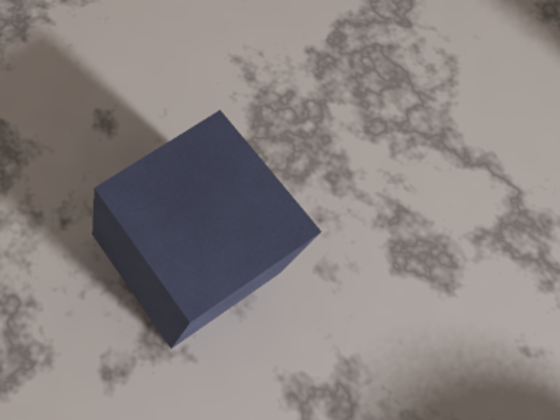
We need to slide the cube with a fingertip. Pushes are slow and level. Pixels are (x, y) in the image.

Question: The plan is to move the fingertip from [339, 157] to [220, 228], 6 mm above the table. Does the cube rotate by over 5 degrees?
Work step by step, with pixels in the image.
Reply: In the image, it goes mostly left.
The center of mass is at [194, 233]. Projected to the push's height, it's at [187, 248].
The push's line passes through the center of mass.
Pushing left, through the center of mass, slides it with almost no turn.
Answer: No.
